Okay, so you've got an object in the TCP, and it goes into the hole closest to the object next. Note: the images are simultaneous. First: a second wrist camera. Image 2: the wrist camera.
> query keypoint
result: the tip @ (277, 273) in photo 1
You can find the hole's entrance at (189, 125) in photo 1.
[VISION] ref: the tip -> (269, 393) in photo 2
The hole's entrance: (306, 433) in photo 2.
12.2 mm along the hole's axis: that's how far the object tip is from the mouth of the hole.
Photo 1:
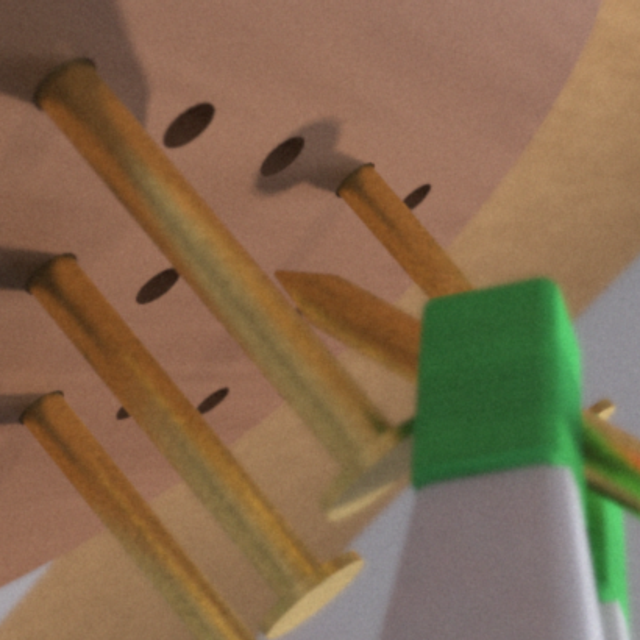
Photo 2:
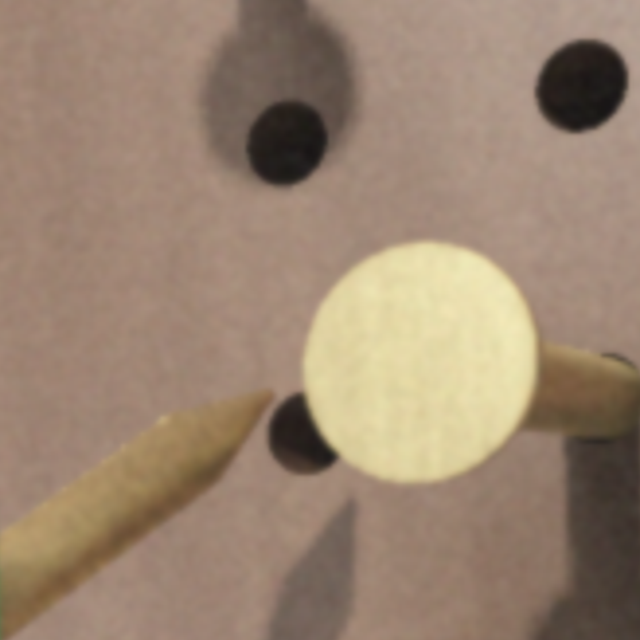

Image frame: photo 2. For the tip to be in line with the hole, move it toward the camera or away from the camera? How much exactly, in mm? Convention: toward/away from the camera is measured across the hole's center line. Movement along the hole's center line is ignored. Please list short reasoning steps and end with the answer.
Photo 2: tip at (269, 393), hole at (306, 433)
Photo 1: tip at (277, 273), hole at (189, 125)
Let g be the gap along the axis, d the offset away from photo 2's camera, and s the offset downward in photo 2
s ≈ -1.8 mm
In photo 2 it looks 2.0 mm out along the axis: 0.33 g + 0.94 d + 0.02 s = 2.0
In photo 1 it looks 11.8 mm out along the axis: 0.9 g - 0.03 d - 0.43 s = 11.8
Solving: g = 12.2 mm, d = -2.1 mm
So: away, 2.1 mm

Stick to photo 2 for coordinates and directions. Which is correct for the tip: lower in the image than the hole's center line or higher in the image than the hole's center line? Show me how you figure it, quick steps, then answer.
Tip at (269, 393), hole at (306, 433)
Gap along the axis ≈ 12.2 mm
Pushed straight in, it lands at (348, 403)
Its miss has a component of 34.2 px up in the image
Scale that way ≈ 18.62 px/mm
Offset = 34.2 / 18.62 = 1.8 mm
So: higher

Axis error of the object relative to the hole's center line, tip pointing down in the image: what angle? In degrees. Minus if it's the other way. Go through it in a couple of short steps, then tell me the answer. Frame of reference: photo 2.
Tip at (269, 393)
10 mm back along its center line: (140, 487)
If it were straight, that would be at (191, 384)
The difference has a component of 109.3 px down in the image
At about 21.96 px/mm, that's 109.3 / 21.96 = 5.0 mm
Its rear end leans asin(5.0 / 10) = 30° that way, so its tip points up in the image
So: -30

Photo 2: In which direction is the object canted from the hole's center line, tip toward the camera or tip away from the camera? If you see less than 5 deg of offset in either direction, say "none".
toward
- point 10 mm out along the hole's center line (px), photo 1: (274, 226)
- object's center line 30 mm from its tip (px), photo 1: (562, 435)
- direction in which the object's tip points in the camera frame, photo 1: [-0.68, -0.40, 0.62]
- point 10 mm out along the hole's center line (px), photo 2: (240, 428)
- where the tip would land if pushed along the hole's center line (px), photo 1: (175, 152)

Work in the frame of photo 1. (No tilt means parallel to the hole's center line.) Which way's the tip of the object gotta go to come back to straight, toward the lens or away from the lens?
Toward
